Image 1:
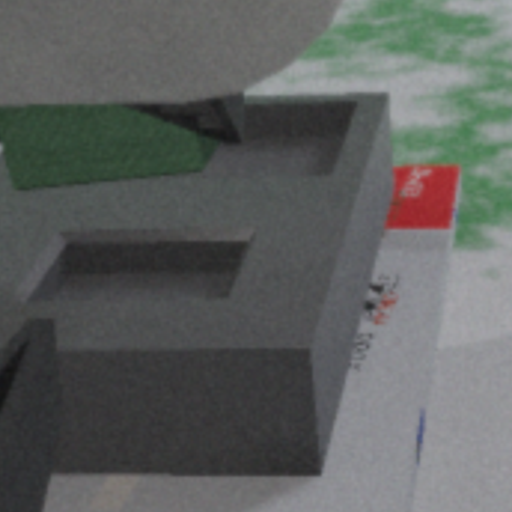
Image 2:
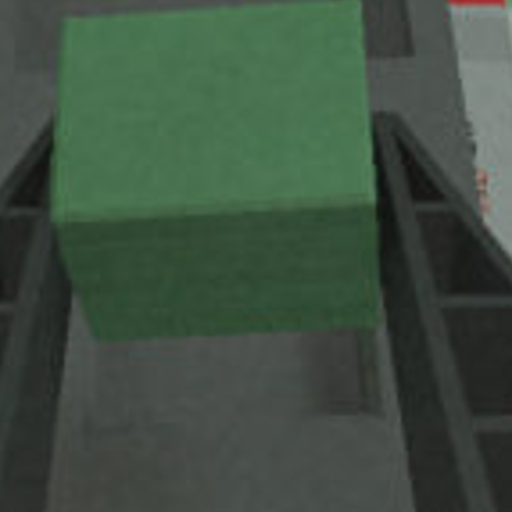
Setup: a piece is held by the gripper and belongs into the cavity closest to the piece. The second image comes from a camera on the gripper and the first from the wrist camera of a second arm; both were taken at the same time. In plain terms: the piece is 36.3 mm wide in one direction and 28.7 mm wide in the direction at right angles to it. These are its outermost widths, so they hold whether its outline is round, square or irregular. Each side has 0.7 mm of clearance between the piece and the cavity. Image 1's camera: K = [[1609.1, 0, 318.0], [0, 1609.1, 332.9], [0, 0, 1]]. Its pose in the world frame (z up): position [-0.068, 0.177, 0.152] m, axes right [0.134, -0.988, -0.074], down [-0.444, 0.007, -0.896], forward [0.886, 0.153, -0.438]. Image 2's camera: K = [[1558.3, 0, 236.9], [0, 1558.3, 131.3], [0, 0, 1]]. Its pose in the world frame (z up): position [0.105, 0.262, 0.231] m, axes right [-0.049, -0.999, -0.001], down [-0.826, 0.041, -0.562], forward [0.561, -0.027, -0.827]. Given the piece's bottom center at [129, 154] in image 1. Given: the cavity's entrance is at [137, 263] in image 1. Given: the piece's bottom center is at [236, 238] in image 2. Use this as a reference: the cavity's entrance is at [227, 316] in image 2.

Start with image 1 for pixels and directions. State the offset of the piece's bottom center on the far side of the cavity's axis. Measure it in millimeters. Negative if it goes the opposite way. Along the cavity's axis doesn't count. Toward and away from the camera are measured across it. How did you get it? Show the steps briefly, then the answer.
Image 1: bottom at [129, 154], cavity at [137, 263]
Image 2: bottom at [236, 238], cavity at [227, 316]
Let g be the gap along the axis, d the offset away from image 1's camera, and s the offset to the right in image 1
s ≈ 1.2 mm
In image 1 it looks 20.2 mm out along the axis: 0.92 g + 0.39 d = 20.2
In image 2 it looks 10.2 mm out along the axis: 0.46 g + 0.84 d + 0.28 s = 10.2
Solving: g = 22.1 mm, d = -0.4 mm
Answer: -0.4
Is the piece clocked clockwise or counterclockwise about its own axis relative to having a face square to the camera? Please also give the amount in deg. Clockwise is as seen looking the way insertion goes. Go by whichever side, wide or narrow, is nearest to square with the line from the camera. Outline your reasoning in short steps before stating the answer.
Across its bottom, its midline runs from [43, 164] to [218, 145]
Square to the camera, that would run from [38, 175] to [220, 135]
So it's rolled about 20° clockwise
Answer: 20° clockwise
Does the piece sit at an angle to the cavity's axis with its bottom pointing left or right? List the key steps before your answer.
Bottom at [129, 154]
10 mm back along its center line: [117, 104]
If it were straight, that would be at [123, 103]
The difference has a component of 5.1 px left
At about 5.46 px/mm, that's 5.1 / 5.46 = 0.9 mm
Its back end leans asin(0.9 / 10) = 5° that way, so its bottom points right
Answer: Right
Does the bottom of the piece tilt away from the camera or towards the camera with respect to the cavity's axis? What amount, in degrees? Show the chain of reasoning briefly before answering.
If it were straight, the piece would be seen about 71° from end-on
It's seen about 72° from end-on
Its back end leans 72 - 71 = 1° away from the camera, so its bottom points towards the camera
Answer: 1° towards
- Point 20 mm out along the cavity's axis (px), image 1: [124, 165]
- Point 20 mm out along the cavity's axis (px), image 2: [227, 247]
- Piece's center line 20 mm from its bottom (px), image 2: [220, 157]
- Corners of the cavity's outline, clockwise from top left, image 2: [96, 232], [349, 221], [368, 407], [96, 420]
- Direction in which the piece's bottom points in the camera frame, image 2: [0.09, 0.55, 0.83]
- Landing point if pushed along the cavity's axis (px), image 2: [236, 316]
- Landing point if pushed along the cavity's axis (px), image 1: [144, 262]
